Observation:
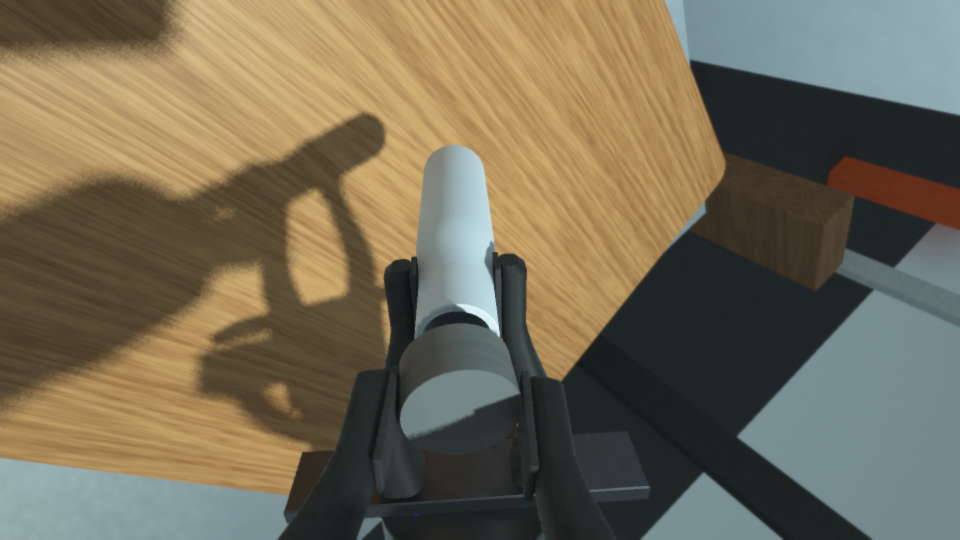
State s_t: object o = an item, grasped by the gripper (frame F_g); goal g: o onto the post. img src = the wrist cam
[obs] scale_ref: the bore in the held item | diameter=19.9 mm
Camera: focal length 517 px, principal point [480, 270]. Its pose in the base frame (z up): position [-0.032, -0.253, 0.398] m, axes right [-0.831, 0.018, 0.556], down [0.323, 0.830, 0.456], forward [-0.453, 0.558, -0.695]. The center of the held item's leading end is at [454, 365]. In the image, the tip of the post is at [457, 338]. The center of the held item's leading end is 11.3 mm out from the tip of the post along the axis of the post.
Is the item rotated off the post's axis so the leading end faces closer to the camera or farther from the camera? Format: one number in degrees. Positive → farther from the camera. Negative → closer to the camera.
0
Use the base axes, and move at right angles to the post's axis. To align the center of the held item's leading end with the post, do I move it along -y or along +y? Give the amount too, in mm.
+y, 3 mm
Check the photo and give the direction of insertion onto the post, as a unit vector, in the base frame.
[-0.51, 0.00, -0.86]
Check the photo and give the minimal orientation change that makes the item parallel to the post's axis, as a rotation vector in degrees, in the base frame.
[0, 6, 0]
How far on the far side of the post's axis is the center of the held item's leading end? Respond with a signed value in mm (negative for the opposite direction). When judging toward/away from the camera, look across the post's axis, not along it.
-3
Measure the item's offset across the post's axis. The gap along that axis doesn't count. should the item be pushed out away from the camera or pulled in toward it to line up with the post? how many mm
pushed out away from the camera, 3 mm
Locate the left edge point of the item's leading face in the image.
[399, 371]
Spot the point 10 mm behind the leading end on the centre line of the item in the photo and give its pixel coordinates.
[460, 402]
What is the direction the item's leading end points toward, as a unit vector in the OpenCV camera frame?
[-0.15, -0.55, 0.82]
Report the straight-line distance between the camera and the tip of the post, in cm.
11.9 cm
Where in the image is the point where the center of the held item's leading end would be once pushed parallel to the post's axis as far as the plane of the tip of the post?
[454, 330]
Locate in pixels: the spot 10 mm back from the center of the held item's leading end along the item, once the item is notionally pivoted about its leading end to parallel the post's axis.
[455, 403]
